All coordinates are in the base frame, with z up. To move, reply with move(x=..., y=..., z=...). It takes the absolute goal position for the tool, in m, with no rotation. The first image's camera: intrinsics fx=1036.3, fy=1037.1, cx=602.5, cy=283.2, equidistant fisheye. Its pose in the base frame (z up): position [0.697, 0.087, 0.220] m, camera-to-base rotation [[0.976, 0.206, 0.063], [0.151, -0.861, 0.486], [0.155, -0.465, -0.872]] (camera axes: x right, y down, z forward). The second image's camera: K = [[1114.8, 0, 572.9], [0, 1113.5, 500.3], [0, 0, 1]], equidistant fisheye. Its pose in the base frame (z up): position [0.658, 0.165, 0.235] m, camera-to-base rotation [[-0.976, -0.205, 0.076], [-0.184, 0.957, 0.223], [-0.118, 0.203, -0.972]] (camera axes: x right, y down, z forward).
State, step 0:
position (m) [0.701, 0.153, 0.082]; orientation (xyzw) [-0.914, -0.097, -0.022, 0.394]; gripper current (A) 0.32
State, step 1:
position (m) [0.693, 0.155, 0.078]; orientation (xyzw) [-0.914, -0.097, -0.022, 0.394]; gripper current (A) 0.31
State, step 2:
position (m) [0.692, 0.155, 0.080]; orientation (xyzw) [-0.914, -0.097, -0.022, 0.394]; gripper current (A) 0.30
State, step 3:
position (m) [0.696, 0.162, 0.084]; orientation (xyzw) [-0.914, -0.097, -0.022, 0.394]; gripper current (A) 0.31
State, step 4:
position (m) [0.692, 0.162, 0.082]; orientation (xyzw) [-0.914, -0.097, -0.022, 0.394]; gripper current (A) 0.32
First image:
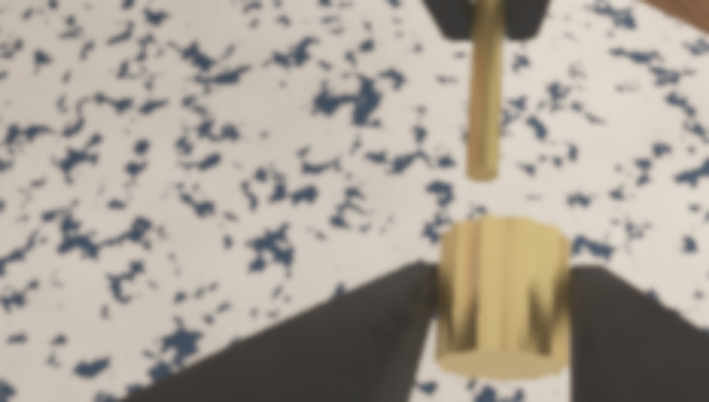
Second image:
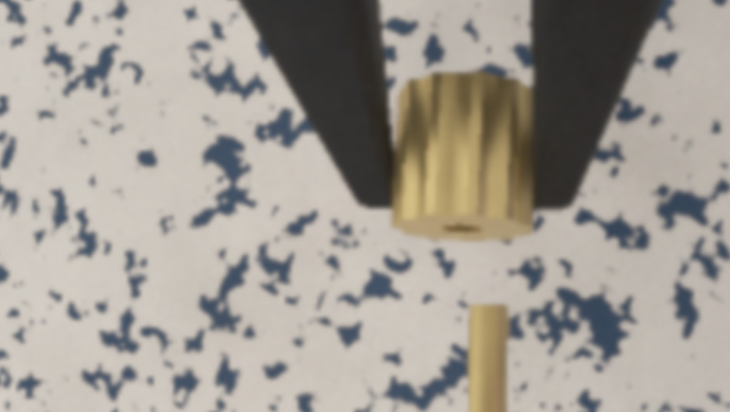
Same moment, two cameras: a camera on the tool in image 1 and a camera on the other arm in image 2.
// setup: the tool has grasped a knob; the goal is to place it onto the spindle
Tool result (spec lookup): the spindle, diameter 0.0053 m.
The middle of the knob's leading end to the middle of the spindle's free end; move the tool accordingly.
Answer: move(x=0.686, y=0.172, z=0.083)
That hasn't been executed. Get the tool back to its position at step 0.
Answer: move(x=0.701, y=0.153, z=0.082)
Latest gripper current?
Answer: 0.32 A
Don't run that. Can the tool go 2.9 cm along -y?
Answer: move(x=0.692, y=0.133, z=0.082)
